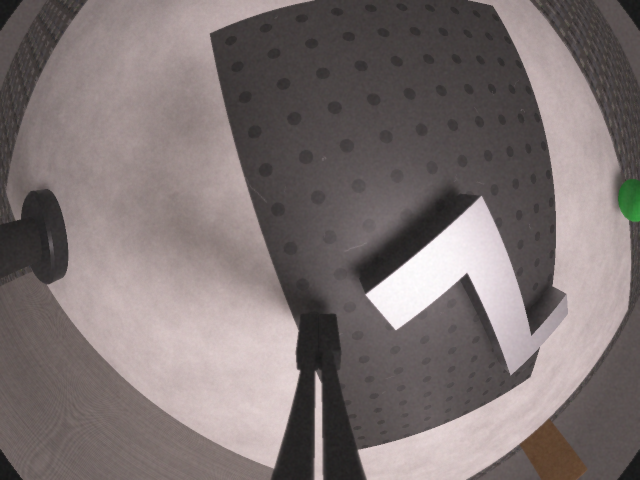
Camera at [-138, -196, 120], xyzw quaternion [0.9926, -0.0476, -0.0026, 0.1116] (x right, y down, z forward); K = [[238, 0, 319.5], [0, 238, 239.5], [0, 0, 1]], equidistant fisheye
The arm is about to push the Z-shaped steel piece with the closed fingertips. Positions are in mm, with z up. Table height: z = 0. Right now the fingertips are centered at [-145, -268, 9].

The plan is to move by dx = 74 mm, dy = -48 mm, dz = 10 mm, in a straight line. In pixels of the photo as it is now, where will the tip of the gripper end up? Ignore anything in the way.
[438, 374]

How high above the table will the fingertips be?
19 mm

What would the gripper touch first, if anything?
Nothing
